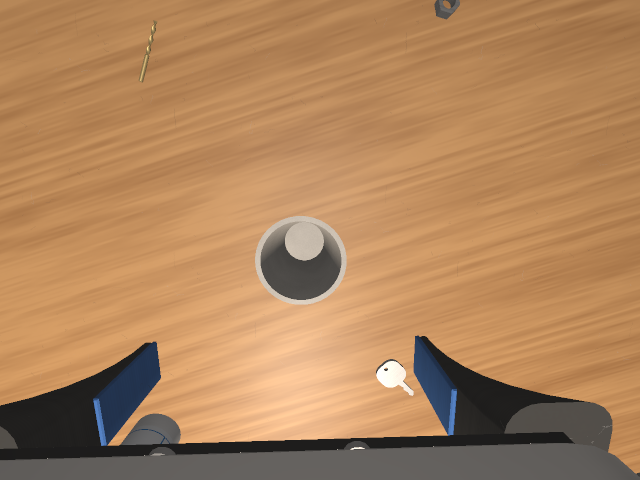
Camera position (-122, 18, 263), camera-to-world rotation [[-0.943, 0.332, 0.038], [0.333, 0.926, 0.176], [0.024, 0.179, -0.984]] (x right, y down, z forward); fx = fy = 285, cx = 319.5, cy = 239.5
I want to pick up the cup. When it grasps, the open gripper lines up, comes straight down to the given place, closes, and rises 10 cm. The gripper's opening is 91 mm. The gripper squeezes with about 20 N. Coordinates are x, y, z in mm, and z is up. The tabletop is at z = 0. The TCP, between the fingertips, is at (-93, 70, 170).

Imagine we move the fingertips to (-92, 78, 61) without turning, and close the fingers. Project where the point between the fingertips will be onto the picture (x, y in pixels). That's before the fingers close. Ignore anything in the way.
(302, 280)

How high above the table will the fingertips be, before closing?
61 mm

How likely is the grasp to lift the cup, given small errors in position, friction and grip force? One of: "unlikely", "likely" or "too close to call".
too close to call

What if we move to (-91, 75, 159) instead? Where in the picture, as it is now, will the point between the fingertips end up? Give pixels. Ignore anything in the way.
(288, 351)

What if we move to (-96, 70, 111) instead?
(302, 293)
